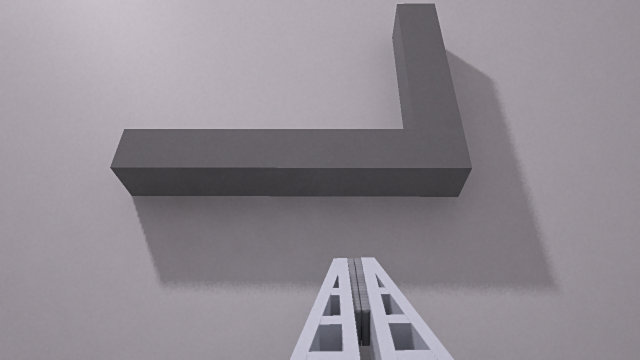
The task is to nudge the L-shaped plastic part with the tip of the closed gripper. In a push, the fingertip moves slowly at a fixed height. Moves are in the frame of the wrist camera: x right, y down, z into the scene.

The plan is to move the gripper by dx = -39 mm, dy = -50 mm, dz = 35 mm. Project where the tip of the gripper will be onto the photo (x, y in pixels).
[254, 134]

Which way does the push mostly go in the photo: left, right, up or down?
up

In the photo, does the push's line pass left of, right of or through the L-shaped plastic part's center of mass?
Left of it

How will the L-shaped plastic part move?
It slides, and turns clockwise by about 20° (seen from above).
